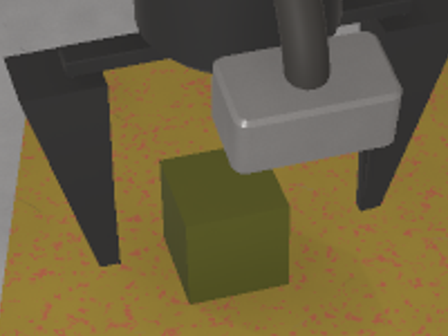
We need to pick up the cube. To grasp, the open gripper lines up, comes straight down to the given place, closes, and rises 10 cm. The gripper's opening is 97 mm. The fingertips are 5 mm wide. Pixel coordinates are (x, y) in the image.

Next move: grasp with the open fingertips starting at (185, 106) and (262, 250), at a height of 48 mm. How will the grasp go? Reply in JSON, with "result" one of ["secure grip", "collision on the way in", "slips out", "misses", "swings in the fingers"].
{"result": "misses"}
